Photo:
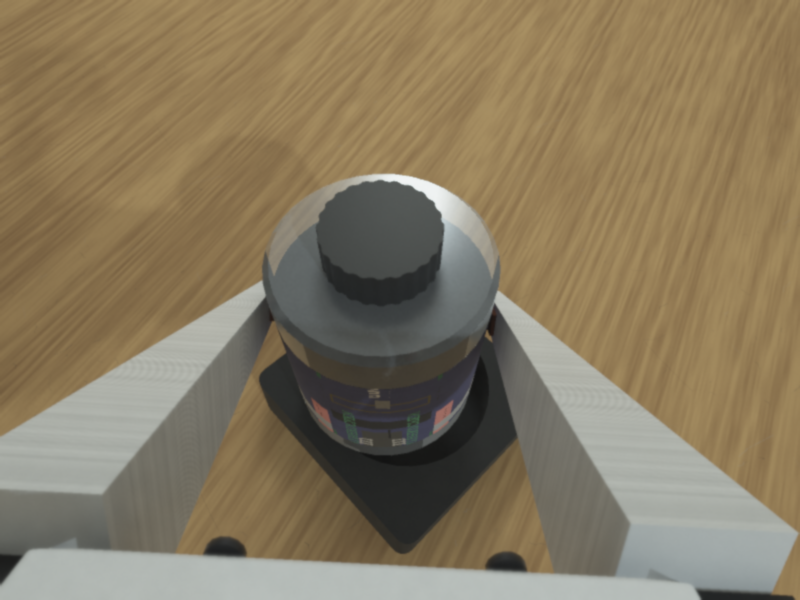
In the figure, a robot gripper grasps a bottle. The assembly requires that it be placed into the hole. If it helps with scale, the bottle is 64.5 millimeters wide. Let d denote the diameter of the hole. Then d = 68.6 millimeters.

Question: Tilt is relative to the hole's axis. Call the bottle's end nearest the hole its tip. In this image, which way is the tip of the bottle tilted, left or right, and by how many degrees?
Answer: Right, 3.2 degrees
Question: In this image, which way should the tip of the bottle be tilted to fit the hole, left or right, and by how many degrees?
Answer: Left, 3.2 degrees
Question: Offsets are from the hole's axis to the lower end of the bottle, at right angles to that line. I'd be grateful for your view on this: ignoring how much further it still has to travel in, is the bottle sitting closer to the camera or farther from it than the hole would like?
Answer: closer
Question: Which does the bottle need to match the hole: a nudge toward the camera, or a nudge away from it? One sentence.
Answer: It needs a nudge away from the camera.
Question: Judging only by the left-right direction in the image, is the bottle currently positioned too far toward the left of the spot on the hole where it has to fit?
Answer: Yes
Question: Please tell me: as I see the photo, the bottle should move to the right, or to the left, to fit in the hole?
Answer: To the right
